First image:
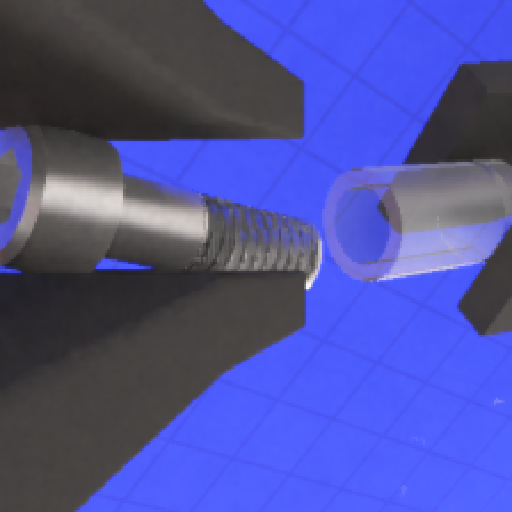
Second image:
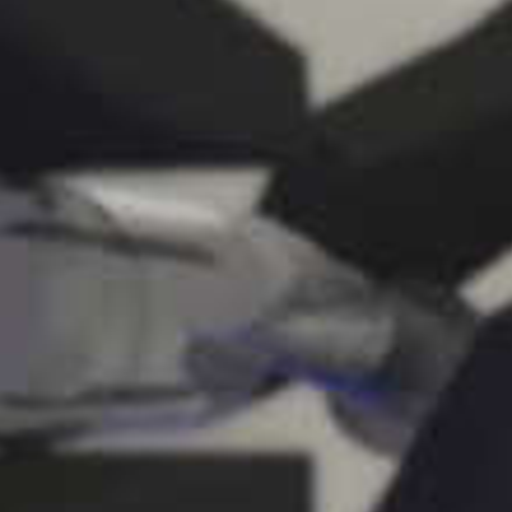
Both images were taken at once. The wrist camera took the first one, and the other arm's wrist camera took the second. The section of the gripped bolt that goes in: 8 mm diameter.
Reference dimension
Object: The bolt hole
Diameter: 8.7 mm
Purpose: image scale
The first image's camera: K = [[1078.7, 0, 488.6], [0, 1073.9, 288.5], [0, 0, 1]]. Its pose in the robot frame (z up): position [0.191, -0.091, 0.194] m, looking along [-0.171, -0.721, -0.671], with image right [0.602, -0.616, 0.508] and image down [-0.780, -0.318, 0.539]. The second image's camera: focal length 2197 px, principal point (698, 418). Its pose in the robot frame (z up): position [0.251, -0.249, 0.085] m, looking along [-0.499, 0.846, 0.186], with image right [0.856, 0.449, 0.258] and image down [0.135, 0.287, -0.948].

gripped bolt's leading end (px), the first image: (299, 258)
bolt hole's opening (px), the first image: (361, 225)
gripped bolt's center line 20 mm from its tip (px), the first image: (117, 216)
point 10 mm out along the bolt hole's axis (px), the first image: (289, 234)
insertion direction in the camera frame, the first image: [0.65, -0.13, 0.75]
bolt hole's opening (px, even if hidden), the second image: (167, 321)
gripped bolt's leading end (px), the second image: (227, 274)
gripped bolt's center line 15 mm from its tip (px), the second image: (349, 338)
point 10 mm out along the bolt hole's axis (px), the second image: (235, 324)
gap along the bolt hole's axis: 0.0103 m
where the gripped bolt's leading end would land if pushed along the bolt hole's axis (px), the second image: (156, 266)
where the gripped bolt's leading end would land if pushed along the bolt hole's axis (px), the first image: (374, 247)
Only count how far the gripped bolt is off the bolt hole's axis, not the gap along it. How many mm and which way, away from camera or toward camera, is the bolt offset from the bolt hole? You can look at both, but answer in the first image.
1.5 mm toward the camera.
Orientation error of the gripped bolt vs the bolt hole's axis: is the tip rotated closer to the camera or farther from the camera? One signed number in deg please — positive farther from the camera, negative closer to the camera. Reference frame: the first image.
-1
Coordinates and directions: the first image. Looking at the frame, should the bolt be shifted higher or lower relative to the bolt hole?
Higher
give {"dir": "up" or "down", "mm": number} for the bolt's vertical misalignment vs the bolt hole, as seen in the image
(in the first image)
{"dir": "down", "mm": 2.6}
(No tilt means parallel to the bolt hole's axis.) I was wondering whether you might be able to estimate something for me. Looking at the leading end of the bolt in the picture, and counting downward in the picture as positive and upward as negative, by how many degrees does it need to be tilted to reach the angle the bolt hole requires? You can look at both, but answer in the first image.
-17°
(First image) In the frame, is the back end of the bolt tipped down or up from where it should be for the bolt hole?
up
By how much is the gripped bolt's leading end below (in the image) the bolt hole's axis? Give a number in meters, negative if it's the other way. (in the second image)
-0.0029
